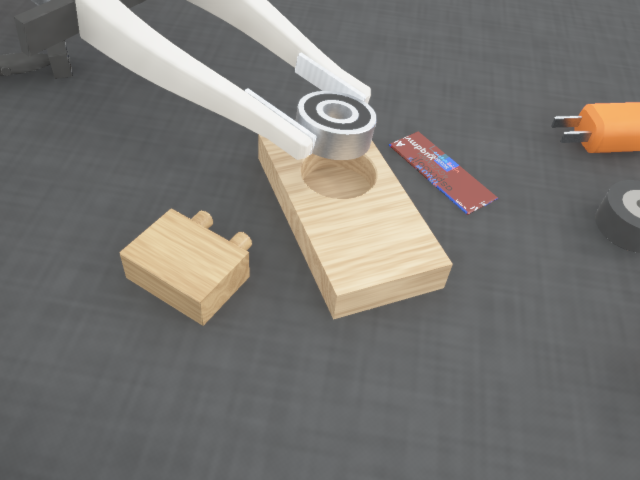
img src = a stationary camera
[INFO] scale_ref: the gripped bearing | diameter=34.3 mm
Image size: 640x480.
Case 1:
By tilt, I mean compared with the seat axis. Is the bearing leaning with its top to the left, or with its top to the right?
Top to the right
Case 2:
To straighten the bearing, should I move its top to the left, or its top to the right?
Top to the left
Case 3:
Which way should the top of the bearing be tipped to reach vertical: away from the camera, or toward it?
toward
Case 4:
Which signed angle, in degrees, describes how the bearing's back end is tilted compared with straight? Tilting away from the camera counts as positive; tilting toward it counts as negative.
+7.1°
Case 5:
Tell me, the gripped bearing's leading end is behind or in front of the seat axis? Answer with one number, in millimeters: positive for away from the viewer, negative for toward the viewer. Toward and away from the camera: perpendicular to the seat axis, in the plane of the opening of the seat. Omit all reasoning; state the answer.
-0.6
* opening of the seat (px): (338, 171)
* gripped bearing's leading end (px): (332, 137)
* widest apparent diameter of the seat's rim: 75 px
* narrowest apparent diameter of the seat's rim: 51 px
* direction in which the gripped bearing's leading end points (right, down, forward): [-0.16, 0.73, 0.66]
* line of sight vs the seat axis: 47.8 degrees
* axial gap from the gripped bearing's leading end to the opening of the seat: 20.0 mm
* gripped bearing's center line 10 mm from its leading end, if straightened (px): (334, 118)
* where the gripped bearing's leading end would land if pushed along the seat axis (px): (328, 170)
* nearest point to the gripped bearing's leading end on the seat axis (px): (342, 137)
